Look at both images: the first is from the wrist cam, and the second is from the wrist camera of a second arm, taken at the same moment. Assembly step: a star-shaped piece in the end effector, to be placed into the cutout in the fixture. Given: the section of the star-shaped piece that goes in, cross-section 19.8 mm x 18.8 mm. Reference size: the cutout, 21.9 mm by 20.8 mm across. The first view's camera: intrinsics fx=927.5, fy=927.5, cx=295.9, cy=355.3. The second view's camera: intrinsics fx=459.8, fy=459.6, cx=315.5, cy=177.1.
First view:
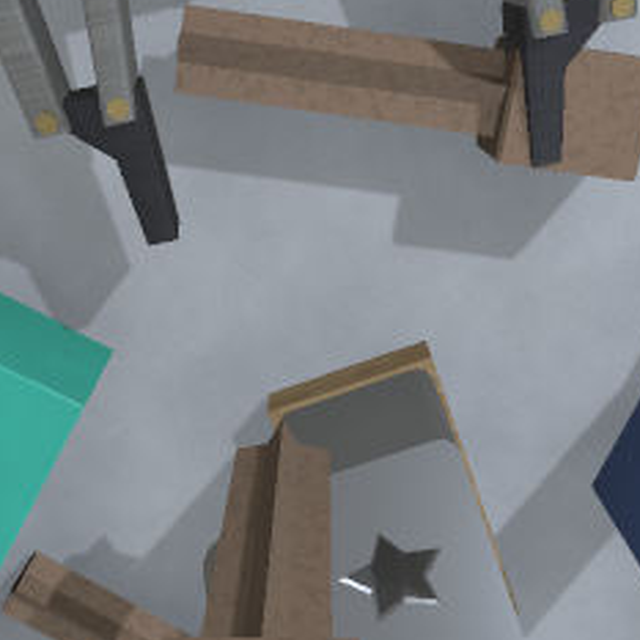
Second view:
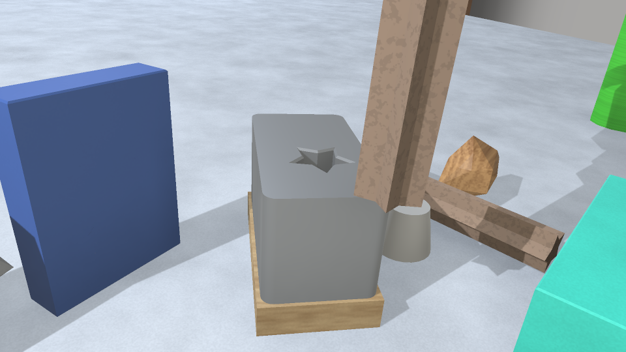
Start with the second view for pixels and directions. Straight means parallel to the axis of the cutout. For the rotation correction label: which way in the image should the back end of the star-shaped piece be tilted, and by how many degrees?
Left, 1.6°

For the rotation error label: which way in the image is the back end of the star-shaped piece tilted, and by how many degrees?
Right, 1.6°

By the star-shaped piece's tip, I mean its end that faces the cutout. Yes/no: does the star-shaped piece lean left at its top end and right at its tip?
no

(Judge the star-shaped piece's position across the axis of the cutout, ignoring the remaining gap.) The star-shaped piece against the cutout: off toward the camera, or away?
toward the camera

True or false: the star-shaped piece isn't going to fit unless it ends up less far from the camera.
False

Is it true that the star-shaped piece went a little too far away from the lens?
No

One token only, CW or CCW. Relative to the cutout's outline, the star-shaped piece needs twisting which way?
CCW

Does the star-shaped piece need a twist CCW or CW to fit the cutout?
It needs a 20.4° twist CCW.

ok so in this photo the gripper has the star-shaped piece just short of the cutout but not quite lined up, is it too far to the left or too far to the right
too far to the right

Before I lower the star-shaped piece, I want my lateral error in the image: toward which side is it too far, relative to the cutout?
The right.

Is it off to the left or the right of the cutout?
right
